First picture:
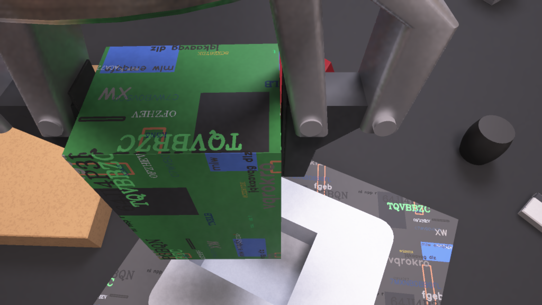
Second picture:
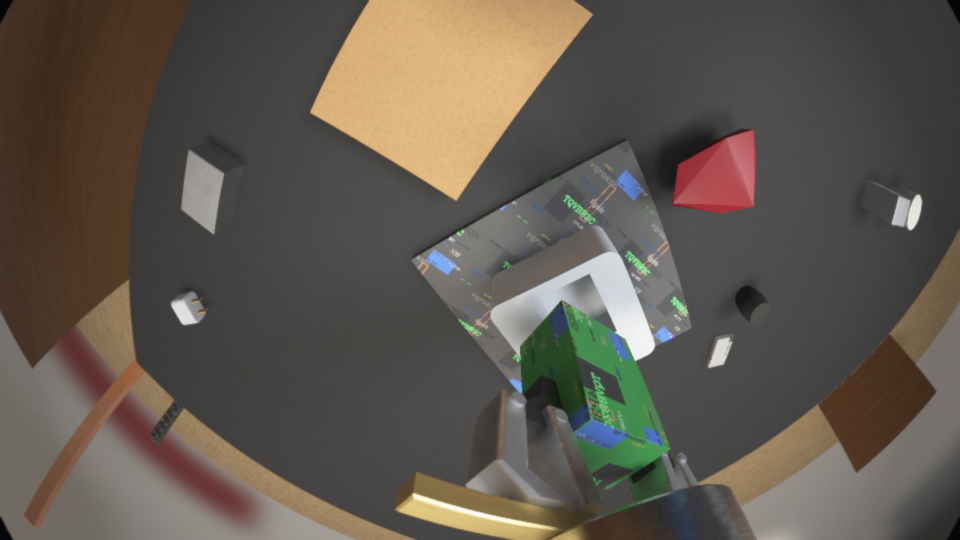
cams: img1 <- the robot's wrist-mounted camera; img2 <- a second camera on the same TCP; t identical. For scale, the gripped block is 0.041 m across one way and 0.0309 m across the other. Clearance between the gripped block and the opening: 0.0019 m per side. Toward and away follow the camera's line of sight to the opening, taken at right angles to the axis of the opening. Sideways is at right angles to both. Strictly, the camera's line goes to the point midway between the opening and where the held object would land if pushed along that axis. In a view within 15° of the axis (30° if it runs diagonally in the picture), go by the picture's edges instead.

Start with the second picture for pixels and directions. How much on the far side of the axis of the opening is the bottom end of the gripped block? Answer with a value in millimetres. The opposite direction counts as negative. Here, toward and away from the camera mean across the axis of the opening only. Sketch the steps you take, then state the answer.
The second picture: tip at (574, 343), opening at (576, 317)
The first picture: tip at (223, 216), opening at (254, 246)
Let g be the gap along the axis, d the offset away from the second picture's camera, and s the offset to the right in the second picture
s ≈ -4.2 mm
In the second picture it looks 11.4 mm out along the axis: 0.63 g + 0.78 d + 0.01 s = 11.4
In the first picture it looks 12.3 mm out along the axis: 0.29 g - 0.72 d + 0.63 s = 12.3
Solving: g = 29.3 mm, d = -9.0 mm
Answer: -9.0

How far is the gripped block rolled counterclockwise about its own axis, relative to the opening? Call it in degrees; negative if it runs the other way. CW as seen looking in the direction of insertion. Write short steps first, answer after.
Across its tip, its midline runs from (553, 363) to (595, 320)
Matched to the opening, that would run from (544, 356) to (603, 329)
So it's rolled about 26° counterclockwise
Answer: 26

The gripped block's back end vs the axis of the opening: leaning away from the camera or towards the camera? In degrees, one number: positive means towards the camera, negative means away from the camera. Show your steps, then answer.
If it were straight, the gripped block would be seen about 43° from end-on
It's seen about 41° from end-on
Its back end leans 43 - 41 = 2° towards the camera, so its tip points away from the camera
Answer: 2
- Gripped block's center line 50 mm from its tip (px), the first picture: (196, 132)
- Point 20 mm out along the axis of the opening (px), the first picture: (251, 231)
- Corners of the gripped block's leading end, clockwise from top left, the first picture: (174, 180), (279, 178), (281, 258), (160, 259)
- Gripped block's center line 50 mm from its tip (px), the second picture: (594, 428)
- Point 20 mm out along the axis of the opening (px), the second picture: (582, 341)
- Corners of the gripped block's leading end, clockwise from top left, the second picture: (561, 299), (625, 338), (583, 378), (519, 346)
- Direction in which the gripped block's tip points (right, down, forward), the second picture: [0.06, -0.45, 0.89]
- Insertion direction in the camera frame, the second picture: [0.07, -0.49, 0.87]
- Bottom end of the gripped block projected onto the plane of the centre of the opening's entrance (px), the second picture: (565, 307)
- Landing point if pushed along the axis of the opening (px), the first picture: (232, 241)

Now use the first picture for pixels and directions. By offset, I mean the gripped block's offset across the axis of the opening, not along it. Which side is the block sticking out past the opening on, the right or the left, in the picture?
left

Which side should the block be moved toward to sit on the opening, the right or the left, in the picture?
right
